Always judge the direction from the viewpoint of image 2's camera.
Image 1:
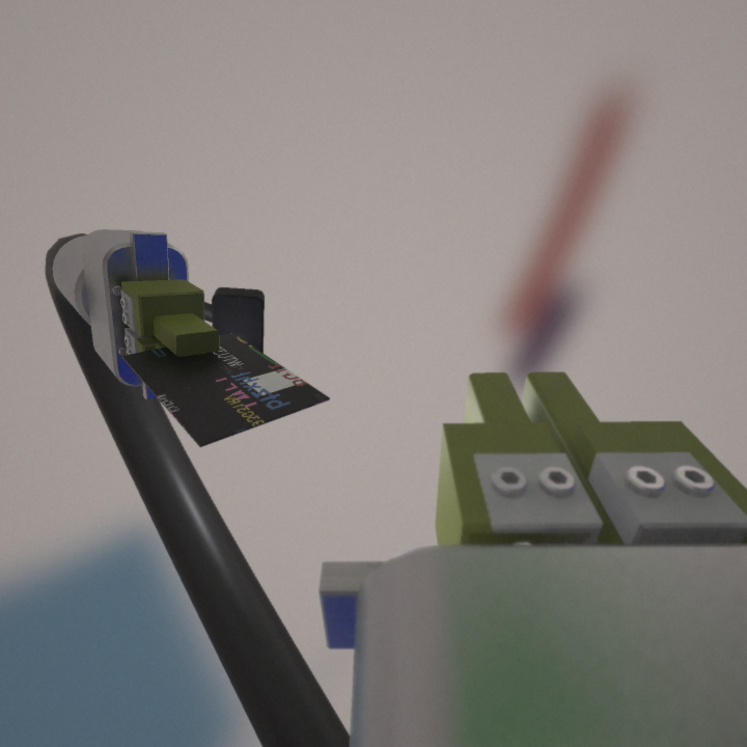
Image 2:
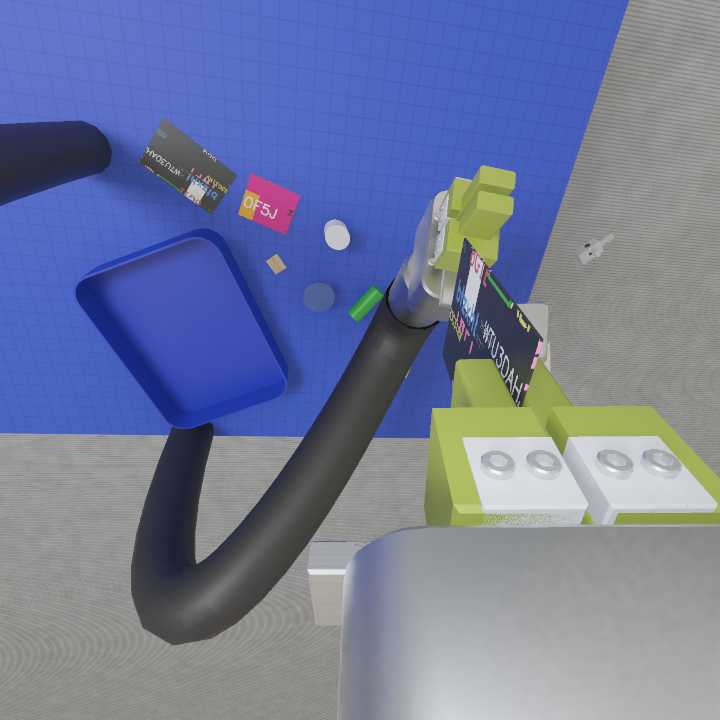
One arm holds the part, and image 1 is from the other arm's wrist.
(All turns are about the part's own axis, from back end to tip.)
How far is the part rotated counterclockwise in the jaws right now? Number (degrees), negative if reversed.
-5

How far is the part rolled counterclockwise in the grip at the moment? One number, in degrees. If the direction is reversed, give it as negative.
-5

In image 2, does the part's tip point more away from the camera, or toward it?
away
